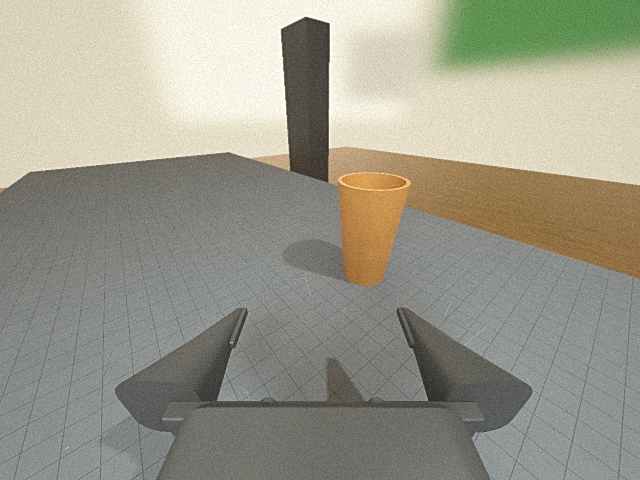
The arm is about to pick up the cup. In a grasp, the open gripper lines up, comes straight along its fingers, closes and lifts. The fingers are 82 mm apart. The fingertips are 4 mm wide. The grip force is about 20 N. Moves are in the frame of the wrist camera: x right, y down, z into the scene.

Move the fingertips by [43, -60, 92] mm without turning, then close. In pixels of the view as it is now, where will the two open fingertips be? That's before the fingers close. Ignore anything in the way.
[323, 217] and [409, 217]

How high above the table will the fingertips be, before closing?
74 mm

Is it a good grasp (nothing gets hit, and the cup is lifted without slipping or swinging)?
Yes.
